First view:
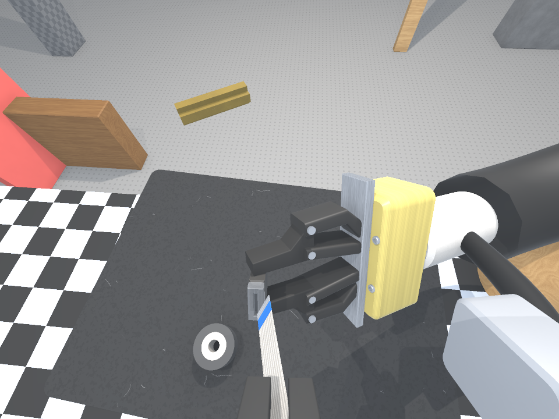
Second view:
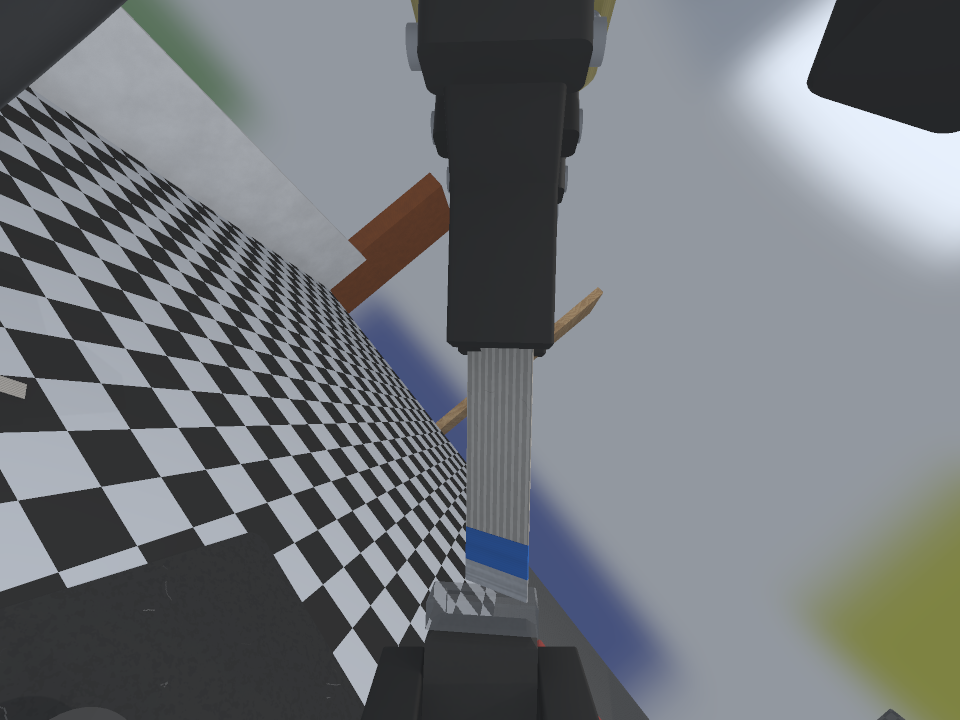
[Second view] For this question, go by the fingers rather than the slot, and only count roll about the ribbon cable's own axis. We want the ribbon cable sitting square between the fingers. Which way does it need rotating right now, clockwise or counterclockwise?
It needs rotating counterclockwise, by 27°.
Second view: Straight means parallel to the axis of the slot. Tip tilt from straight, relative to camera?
10° away from the camera.
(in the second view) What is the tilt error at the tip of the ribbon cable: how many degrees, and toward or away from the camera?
10° away from the camera
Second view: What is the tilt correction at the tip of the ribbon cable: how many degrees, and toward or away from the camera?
10° toward the camera
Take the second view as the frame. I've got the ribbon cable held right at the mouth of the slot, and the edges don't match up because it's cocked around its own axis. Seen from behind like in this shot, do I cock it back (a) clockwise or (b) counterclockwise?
b
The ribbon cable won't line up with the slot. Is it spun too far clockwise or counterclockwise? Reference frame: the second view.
It's spun 27° too far clockwise.
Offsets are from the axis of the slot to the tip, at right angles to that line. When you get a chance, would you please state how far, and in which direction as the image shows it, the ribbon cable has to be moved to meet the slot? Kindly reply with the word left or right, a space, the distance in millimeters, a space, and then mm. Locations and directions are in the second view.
left 2.1 mm
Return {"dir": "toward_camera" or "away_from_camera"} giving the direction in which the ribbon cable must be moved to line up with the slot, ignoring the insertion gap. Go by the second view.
{"dir": "away_from_camera"}
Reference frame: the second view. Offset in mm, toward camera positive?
3.9 mm
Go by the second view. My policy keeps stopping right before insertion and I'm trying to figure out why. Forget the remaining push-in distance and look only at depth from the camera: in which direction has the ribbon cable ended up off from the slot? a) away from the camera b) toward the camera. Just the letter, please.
b
